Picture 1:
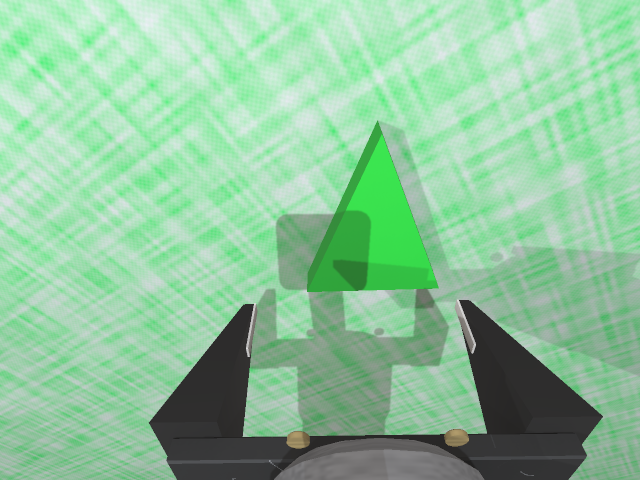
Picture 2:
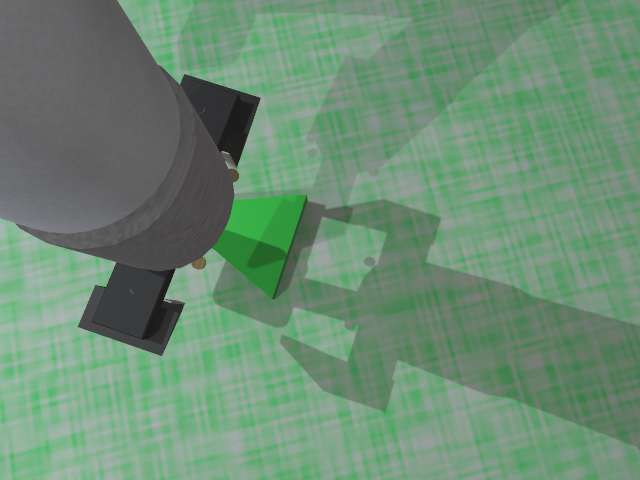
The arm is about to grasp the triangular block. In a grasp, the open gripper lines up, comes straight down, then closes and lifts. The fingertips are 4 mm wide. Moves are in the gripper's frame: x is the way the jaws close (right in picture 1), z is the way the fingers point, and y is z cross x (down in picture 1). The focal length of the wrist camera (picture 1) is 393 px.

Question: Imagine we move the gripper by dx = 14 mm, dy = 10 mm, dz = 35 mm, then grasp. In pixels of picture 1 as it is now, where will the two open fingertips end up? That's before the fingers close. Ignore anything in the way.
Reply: (301, 263) and (461, 260)

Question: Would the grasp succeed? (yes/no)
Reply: no

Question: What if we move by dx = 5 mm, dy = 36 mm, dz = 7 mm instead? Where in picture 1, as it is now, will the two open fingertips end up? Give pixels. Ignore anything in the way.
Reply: (281, 353) and (448, 350)

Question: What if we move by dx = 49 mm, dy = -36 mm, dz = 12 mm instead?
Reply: (398, 199) and (618, 194)

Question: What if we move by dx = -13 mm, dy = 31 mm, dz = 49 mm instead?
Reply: (251, 279) and (392, 276)

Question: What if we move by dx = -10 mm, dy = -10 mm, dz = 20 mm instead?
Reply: (234, 250) and (419, 246)

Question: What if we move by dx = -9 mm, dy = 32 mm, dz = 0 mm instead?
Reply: (244, 361) and (419, 358)

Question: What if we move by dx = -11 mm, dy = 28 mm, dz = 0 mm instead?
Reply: (239, 355) and (416, 352)

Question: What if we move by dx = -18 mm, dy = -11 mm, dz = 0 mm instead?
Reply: (201, 286) and (408, 282)

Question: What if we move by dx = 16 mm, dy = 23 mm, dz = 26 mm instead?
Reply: (305, 299) and (465, 296)
